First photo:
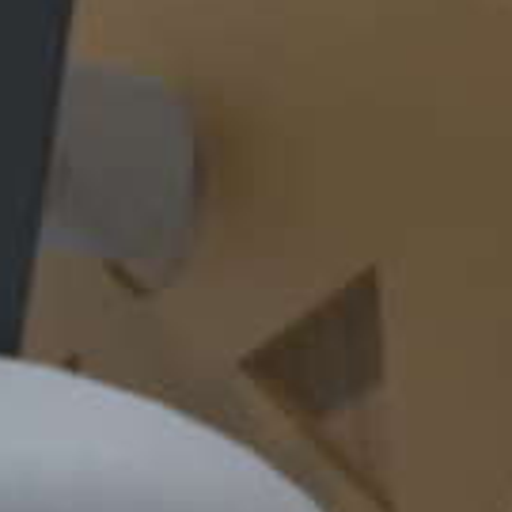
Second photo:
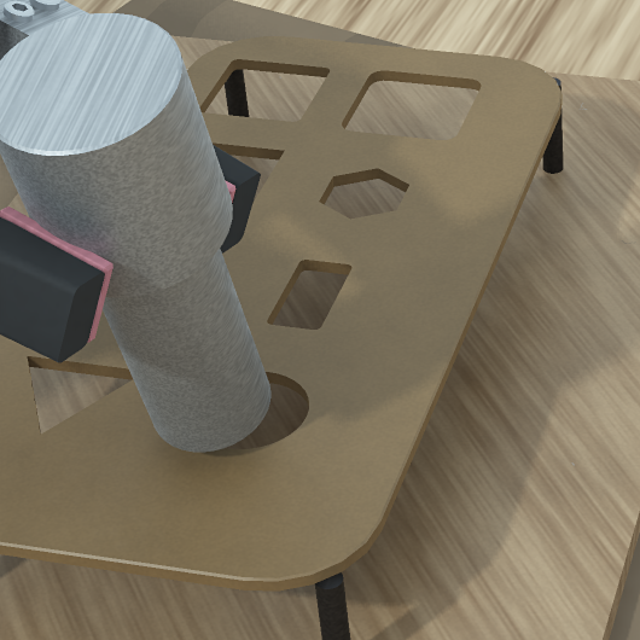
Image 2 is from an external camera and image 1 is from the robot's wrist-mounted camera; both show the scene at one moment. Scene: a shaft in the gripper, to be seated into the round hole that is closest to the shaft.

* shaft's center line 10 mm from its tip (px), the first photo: [71, 155]
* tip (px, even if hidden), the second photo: [214, 409]
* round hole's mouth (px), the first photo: [139, 203]
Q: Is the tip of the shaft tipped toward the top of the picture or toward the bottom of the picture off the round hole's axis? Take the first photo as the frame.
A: down
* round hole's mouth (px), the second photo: [247, 409]
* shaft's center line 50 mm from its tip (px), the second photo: [141, 228]
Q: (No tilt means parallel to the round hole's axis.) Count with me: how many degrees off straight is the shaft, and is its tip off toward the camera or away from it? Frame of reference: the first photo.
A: 9 degrees, away from the camera.
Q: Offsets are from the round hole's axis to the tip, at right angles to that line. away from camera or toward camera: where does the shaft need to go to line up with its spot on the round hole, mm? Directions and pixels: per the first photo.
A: away from camera, 6.6 mm
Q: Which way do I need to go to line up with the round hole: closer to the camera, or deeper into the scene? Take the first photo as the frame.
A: Deeper into the scene.
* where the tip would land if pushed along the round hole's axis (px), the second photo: [217, 430]
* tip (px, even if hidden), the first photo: [134, 170]
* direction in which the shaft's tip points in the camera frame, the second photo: [0.11, 0.64, 0.76]
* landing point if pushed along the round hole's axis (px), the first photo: [169, 169]
